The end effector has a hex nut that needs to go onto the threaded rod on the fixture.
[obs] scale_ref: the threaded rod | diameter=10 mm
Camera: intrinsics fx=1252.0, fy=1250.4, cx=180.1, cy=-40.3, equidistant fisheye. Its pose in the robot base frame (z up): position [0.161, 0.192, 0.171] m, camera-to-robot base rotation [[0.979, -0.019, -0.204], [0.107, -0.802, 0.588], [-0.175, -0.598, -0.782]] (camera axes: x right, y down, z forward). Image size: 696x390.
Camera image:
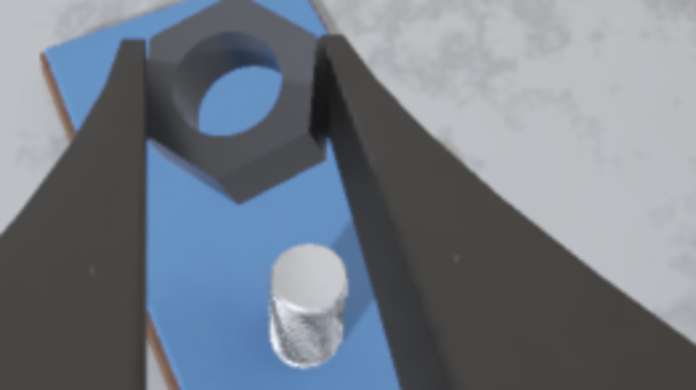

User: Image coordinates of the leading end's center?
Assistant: (249, 115)
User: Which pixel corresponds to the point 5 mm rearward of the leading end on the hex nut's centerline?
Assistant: (236, 96)
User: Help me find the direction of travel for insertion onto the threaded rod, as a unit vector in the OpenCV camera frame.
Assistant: [0.06, 0.64, 0.77]
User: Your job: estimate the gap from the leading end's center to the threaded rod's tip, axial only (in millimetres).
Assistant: 41 mm
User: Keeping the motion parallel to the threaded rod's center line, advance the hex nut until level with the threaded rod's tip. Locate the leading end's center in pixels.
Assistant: (254, 291)
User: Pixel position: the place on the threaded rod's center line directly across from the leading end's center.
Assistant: (319, 96)
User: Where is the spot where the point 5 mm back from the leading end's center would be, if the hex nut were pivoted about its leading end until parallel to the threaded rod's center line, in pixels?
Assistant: (248, 86)
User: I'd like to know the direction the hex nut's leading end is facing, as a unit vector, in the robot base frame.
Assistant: [0.11, 0.16, -0.98]
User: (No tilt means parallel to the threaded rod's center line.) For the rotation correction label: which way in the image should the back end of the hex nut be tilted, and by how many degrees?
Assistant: Right, 12.9°
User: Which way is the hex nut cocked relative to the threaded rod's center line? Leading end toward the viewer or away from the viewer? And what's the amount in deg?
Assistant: away, 11.9°
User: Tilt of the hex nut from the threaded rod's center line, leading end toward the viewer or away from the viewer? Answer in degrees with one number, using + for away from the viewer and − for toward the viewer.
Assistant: 11.9
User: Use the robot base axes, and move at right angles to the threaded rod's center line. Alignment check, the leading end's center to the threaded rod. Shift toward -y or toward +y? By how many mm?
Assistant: +y, 3 mm
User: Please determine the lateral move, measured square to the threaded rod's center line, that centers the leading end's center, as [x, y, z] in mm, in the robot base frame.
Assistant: [6.6, 2.6, -0.9]
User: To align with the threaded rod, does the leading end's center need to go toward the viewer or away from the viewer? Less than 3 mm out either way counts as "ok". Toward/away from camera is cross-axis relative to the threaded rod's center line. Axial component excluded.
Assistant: ok
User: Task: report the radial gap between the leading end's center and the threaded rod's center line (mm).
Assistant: 7 mm
